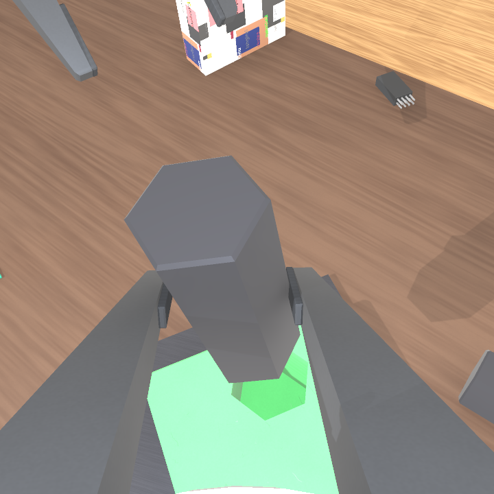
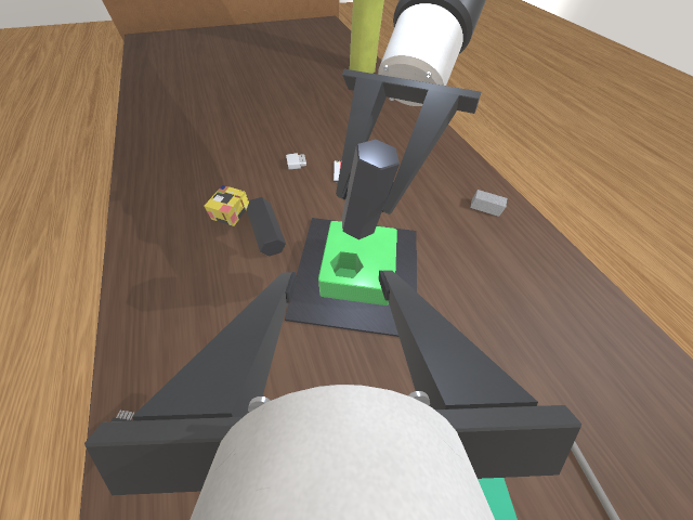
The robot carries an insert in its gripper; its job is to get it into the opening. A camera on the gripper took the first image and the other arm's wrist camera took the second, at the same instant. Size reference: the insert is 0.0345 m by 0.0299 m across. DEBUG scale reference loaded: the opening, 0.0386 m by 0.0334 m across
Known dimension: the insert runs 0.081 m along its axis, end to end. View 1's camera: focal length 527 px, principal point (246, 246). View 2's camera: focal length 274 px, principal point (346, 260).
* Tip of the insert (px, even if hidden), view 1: (252, 340)
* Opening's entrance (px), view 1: (270, 378)
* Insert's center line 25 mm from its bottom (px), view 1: (239, 311)
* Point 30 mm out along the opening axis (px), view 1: (267, 352)
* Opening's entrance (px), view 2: (346, 264)
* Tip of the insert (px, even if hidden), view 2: (357, 225)
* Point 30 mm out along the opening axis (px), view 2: (347, 249)
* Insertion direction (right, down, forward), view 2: [-0.04, 0.55, 0.83]
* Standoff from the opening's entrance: 6.09 cm
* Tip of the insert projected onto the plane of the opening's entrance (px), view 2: (353, 260)
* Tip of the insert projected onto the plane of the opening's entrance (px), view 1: (260, 396)
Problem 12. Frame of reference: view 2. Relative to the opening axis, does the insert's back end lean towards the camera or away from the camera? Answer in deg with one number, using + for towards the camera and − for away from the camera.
0.3
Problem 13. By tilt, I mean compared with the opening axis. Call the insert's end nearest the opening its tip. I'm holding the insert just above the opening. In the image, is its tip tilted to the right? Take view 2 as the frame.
No
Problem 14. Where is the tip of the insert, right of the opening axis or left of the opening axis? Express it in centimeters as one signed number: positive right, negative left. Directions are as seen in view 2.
0.77
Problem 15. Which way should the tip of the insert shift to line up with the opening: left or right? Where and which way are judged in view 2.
Left
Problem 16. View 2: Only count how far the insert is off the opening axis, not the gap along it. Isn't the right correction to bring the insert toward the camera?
Yes
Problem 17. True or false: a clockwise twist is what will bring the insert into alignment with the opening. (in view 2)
False
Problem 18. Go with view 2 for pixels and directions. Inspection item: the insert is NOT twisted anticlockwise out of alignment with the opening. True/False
True
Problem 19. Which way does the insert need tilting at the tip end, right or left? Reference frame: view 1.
Left
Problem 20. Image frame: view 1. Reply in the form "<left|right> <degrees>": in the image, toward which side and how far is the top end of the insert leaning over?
left 6.0
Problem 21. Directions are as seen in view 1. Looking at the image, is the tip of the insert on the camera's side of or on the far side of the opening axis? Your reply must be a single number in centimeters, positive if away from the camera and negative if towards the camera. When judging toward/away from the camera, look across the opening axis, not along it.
-0.80
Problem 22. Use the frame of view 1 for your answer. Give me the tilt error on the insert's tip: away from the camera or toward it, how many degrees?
Away from the camera, 1.8°
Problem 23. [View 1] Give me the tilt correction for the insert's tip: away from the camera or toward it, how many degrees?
Toward the camera, 1.8°
